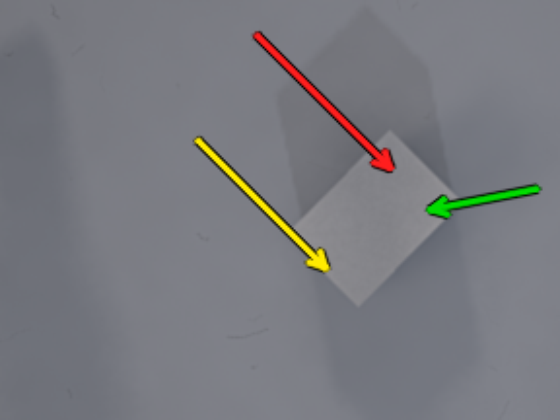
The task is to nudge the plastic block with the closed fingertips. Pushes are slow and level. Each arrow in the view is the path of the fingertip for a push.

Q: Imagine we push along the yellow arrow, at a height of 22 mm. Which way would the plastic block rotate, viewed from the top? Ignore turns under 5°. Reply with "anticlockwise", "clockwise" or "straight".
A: anticlockwise
